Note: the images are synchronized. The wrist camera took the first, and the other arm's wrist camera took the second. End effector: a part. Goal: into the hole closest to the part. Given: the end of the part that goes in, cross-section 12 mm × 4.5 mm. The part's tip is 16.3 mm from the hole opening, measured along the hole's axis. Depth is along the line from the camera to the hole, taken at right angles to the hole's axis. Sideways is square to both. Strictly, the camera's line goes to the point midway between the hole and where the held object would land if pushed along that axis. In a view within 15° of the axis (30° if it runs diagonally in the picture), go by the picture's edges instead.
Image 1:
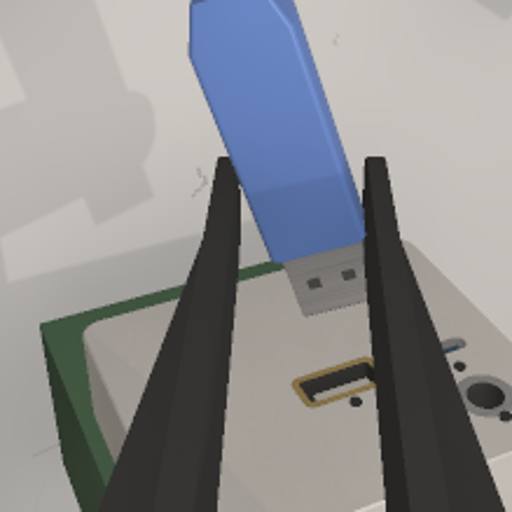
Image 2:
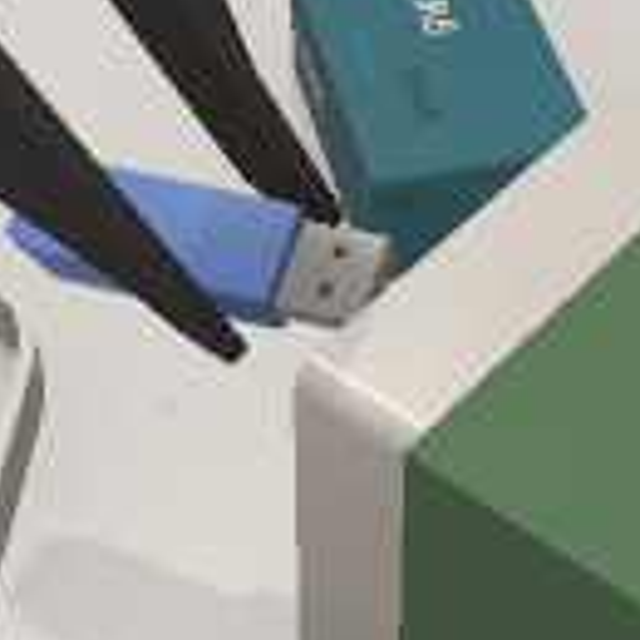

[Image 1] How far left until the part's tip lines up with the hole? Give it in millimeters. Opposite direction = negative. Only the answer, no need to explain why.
0
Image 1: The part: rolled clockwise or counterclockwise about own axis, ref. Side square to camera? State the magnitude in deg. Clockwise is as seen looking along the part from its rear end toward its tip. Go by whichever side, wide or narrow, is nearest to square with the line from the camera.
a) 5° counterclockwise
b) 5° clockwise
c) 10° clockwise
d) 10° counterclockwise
c
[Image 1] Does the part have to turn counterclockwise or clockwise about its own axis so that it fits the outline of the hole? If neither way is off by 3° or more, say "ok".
counterclockwise
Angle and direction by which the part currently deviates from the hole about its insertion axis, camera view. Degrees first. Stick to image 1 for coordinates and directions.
25° clockwise
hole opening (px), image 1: [339, 381]
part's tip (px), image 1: [341, 299]
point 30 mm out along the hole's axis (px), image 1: [344, 224]
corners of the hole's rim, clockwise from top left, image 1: [297, 383], [366, 360], [382, 379], [311, 403]
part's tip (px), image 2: [379, 287]
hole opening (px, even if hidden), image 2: [481, 348]
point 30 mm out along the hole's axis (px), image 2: [296, 237]
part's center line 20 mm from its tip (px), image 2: [238, 256]
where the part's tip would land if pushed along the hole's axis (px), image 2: [481, 349]
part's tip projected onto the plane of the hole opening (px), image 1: [339, 380]
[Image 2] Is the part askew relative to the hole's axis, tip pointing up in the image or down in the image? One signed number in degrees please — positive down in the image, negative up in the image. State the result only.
-17
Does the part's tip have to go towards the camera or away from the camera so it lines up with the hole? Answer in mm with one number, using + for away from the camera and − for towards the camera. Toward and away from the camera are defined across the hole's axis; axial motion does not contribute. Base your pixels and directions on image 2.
0
